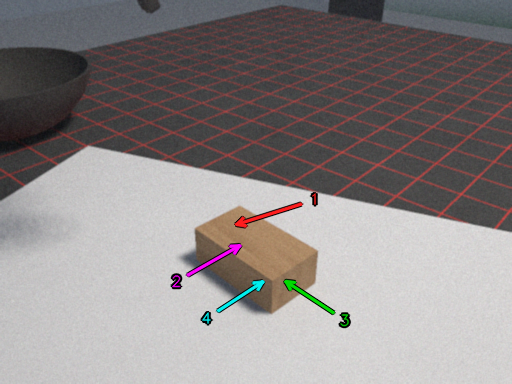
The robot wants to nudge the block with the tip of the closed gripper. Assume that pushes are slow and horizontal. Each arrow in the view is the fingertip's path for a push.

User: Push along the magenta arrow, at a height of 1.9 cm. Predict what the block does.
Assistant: It slides, and turns clockwise by about 15° (seen from above).
